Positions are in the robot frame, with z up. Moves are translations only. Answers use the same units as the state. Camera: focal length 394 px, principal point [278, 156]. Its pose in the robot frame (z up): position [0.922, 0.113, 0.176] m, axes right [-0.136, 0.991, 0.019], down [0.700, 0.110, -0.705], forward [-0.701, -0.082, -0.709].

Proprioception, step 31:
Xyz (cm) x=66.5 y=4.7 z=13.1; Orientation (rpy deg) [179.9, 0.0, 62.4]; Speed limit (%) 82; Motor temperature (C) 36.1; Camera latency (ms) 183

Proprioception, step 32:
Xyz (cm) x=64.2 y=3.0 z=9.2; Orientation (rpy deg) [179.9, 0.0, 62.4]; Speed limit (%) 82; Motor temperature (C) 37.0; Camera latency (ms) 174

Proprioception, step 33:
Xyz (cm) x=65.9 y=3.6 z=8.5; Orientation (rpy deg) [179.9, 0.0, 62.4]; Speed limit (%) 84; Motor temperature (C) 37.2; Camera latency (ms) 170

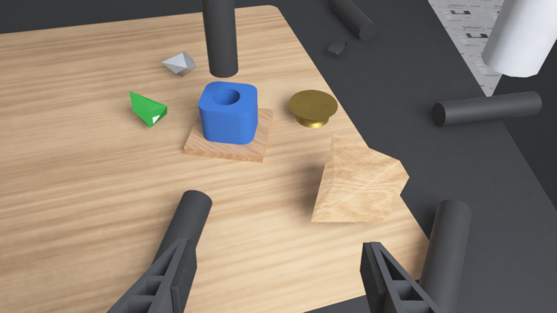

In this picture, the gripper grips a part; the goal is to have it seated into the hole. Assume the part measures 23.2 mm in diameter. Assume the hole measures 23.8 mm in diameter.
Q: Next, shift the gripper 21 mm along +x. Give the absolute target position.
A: x=68.0 y=3.6 z=8.5
